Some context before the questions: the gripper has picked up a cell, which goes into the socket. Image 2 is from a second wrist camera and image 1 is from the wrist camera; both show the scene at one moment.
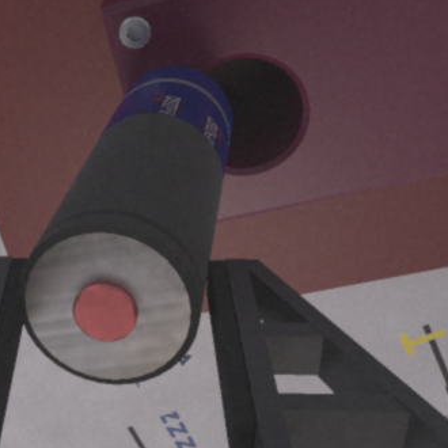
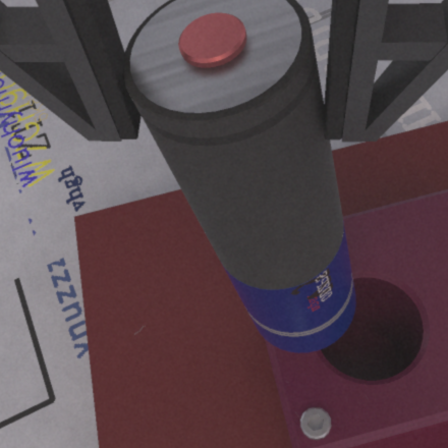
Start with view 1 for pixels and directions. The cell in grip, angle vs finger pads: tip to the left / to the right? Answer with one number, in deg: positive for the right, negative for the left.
9
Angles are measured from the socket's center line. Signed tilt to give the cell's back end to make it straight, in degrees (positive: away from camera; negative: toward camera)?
+3°
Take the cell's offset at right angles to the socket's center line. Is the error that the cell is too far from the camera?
No
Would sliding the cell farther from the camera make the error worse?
No
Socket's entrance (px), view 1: (244, 116)
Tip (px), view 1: (174, 121)
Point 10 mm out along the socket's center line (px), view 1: (247, 134)
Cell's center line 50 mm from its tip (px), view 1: (133, 234)
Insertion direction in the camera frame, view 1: [0.11, -0.47, 0.88]
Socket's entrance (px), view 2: (368, 325)
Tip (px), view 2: (303, 302)
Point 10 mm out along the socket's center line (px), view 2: (371, 307)
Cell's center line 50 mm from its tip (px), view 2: (251, 154)
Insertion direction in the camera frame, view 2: [0.09, 0.49, 0.86]
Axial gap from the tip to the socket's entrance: 8 mm
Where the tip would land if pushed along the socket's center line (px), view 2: (304, 317)
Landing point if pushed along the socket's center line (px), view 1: (175, 106)
